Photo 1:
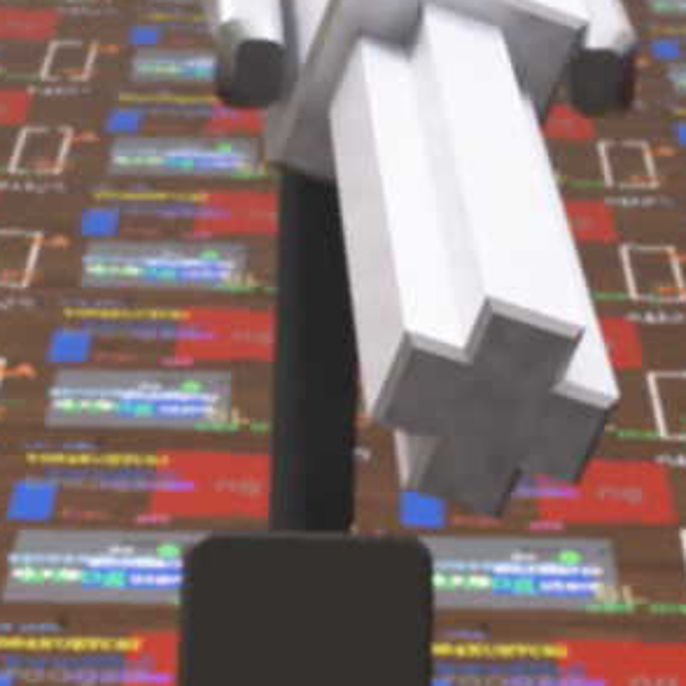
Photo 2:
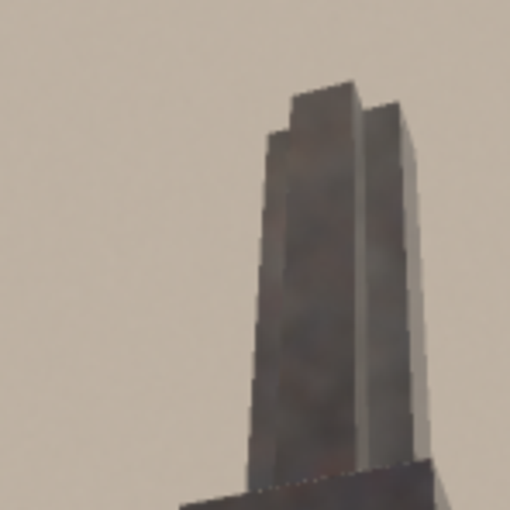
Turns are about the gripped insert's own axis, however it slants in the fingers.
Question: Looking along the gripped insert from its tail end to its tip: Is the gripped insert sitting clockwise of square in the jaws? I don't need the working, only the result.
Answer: no

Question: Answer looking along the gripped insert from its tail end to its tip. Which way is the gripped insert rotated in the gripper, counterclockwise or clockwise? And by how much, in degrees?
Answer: 18° counterclockwise

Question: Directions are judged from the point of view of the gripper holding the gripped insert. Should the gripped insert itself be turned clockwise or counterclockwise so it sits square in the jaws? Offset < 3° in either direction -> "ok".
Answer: clockwise

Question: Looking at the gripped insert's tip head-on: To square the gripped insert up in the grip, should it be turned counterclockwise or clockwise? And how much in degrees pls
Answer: 18° counterclockwise
